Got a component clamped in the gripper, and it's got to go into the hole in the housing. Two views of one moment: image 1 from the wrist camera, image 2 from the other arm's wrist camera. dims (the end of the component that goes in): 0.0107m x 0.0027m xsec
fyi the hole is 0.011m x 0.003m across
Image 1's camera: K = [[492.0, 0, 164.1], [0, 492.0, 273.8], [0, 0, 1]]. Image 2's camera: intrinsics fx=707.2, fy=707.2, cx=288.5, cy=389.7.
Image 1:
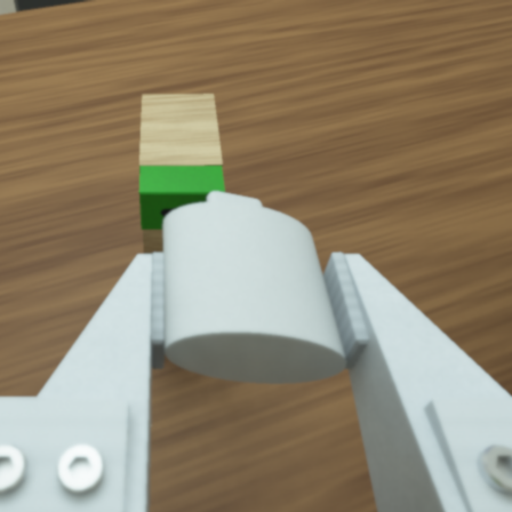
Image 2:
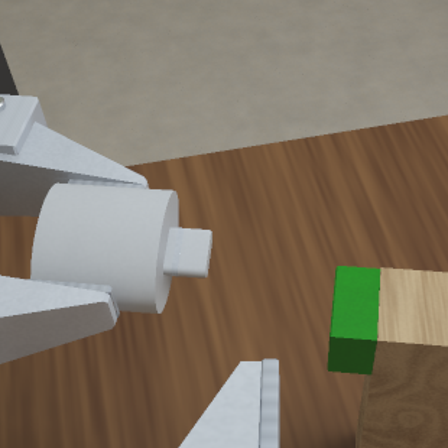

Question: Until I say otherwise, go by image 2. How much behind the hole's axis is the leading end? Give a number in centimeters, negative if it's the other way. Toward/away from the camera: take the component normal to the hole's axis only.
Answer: -2.65
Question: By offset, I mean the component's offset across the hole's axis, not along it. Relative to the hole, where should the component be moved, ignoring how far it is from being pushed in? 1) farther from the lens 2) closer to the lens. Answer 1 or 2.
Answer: 1
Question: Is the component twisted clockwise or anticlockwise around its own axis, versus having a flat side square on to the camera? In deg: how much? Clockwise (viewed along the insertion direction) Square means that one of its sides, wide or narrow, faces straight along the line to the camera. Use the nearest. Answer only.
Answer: Anticlockwise, 28.5 degrees
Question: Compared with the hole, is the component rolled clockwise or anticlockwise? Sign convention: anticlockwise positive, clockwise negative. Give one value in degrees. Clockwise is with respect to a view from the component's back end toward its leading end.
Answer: -15.0
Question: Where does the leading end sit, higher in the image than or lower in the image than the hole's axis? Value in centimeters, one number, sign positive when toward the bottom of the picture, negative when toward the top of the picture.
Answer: -1.20
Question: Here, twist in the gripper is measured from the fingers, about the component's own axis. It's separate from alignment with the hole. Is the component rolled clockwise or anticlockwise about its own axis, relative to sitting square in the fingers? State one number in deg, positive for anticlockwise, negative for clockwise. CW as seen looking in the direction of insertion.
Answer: -15.0
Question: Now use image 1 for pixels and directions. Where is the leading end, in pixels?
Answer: [234, 200]
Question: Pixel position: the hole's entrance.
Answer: [181, 212]
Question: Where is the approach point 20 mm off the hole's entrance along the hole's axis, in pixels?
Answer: [183, 271]
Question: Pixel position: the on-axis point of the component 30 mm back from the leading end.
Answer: [254, 339]
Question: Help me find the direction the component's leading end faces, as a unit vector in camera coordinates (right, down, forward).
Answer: [-0.01, -0.78, 0.63]
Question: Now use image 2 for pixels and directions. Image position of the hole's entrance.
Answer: [331, 318]
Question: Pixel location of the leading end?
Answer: [209, 254]
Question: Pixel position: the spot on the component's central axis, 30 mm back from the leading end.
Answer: [65, 244]
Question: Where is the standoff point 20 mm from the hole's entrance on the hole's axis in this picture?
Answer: [249, 311]
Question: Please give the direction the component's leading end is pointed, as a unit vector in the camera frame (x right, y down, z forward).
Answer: [1.00, 0.08, -0.06]
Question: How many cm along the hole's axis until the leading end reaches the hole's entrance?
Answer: 2.57 cm
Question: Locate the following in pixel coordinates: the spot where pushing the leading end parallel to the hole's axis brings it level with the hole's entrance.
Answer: [334, 263]
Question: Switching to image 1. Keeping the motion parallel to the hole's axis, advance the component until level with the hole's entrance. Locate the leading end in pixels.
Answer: [223, 120]
